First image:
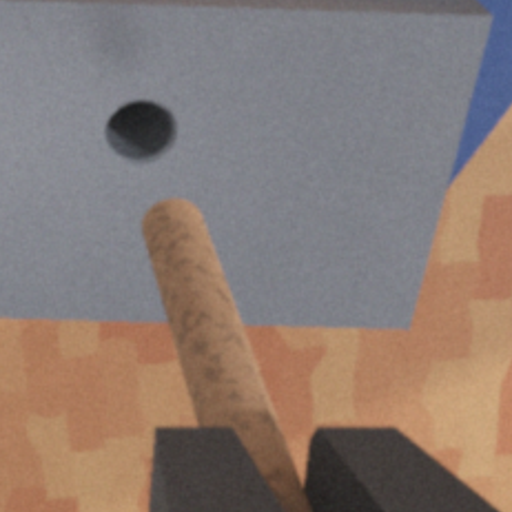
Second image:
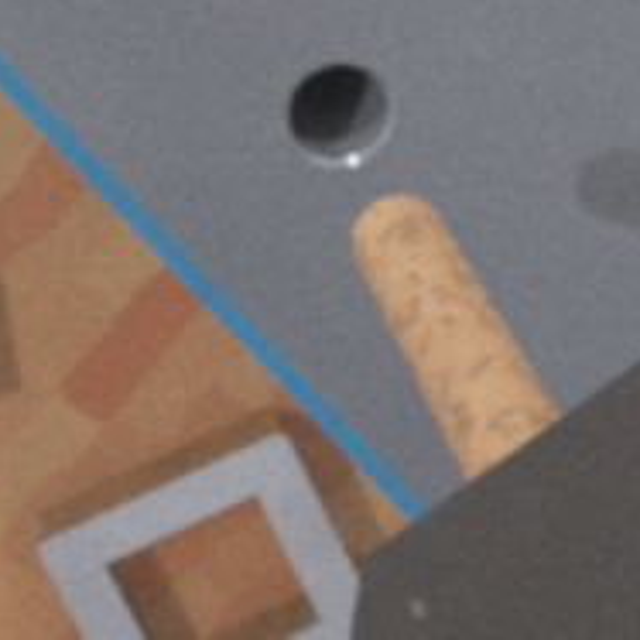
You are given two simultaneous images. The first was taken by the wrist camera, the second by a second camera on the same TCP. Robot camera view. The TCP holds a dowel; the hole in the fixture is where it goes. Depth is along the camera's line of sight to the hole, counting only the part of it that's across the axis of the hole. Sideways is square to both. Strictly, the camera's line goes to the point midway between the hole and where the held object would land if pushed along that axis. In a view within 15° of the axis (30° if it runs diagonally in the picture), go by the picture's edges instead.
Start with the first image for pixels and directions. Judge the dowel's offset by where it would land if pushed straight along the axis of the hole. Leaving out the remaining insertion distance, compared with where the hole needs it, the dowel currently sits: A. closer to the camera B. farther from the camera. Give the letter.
A
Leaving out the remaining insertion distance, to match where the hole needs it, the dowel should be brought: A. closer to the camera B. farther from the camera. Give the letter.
B
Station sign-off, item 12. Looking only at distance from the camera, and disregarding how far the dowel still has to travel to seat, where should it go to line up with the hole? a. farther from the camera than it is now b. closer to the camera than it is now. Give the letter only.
a
